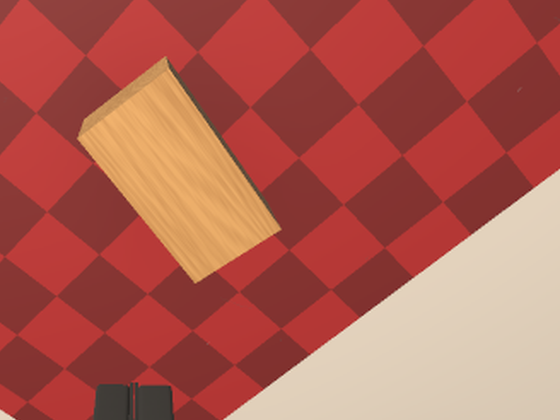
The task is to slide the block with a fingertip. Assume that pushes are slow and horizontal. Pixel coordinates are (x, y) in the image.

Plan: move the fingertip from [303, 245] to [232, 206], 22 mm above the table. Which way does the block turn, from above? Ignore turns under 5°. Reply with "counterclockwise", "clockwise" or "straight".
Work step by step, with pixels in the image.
In the image, it goes mostly left.
The center of mass is at [181, 173]. Projected to the push's height, it's at [182, 178].
The push's line passes through the center of mass.
Pushing left, through the center of mass, slides it with almost no turn.
Answer: straight
